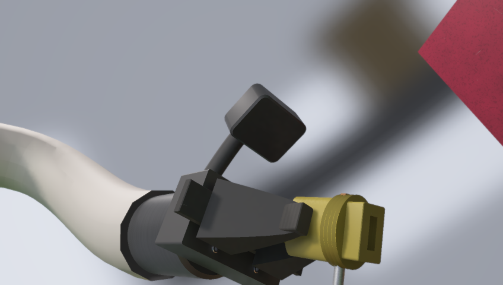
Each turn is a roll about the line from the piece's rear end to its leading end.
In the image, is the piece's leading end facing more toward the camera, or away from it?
toward
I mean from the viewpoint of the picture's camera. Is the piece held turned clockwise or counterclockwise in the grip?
counterclockwise
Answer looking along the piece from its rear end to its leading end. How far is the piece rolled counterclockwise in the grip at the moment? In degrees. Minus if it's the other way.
-15
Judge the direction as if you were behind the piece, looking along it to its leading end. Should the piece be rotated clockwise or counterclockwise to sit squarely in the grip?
counterclockwise
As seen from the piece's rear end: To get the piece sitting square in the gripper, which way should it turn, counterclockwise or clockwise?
counterclockwise
